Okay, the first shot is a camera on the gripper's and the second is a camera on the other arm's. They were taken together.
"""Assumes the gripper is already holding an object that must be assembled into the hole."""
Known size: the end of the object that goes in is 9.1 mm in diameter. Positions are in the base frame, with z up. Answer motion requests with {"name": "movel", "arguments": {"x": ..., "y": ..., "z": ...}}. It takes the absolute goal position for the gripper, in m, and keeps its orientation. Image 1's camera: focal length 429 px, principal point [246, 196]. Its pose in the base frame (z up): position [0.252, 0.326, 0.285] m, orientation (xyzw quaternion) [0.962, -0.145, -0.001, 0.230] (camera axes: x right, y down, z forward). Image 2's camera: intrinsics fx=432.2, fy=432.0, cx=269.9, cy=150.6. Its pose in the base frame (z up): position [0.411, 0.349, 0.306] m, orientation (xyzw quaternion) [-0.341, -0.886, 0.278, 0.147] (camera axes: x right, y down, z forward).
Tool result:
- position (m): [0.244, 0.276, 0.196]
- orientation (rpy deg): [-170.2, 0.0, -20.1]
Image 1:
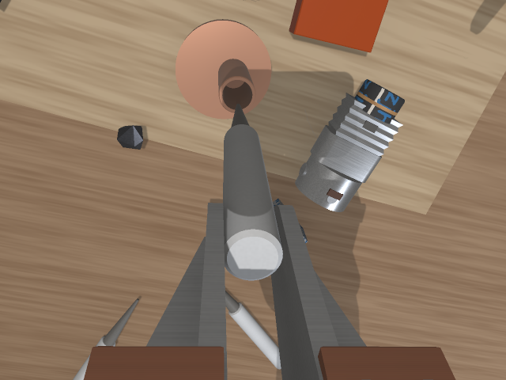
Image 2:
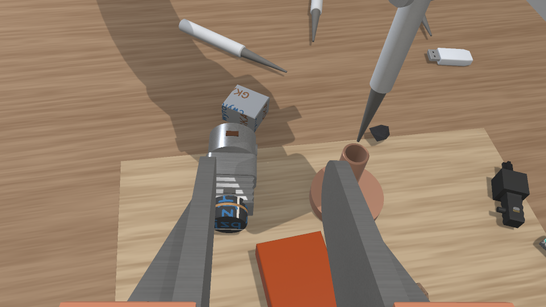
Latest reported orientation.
[-170.2, 0.0, -20.1]

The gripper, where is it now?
[0.244, 0.276, 0.196]

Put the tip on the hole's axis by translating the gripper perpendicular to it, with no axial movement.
{"name": "movel", "arguments": {"x": 0.245, "y": 0.278, "z": 0.196}}

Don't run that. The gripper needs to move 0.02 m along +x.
{"name": "movel", "arguments": {"x": 0.264, "y": 0.276, "z": 0.196}}
